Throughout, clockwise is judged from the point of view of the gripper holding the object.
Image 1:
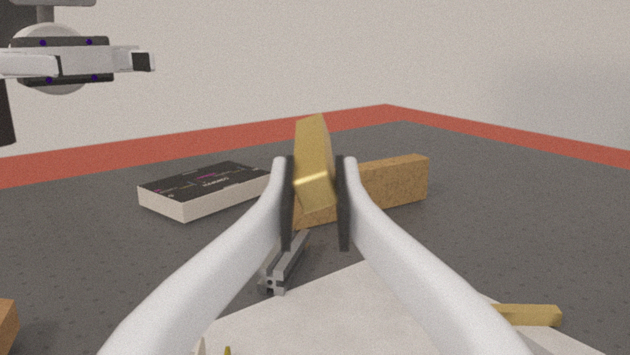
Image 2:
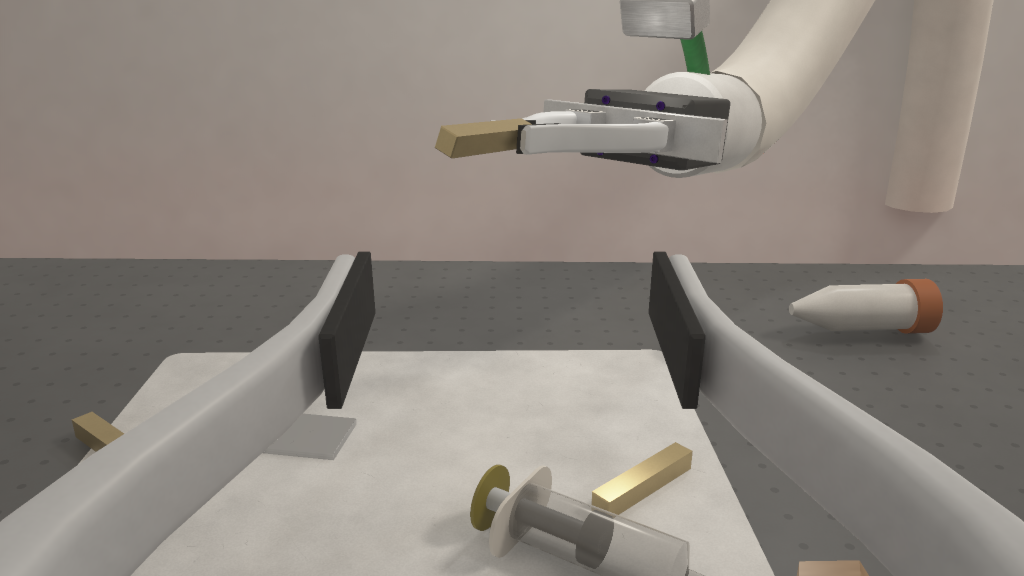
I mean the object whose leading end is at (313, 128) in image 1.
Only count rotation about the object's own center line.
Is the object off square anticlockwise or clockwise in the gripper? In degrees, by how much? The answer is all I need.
Anticlockwise, 19 deg
